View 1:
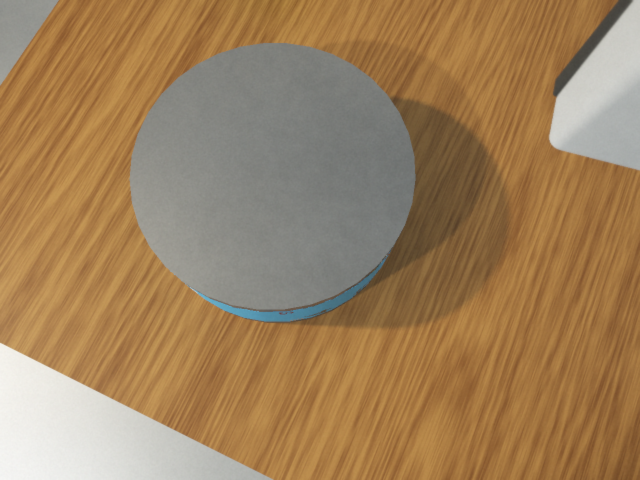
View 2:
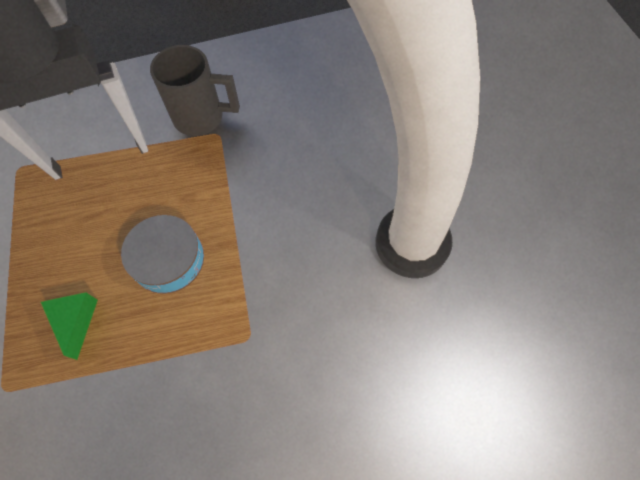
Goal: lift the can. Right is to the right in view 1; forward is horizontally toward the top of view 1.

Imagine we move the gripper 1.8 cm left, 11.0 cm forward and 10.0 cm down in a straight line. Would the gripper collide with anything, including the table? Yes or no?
No
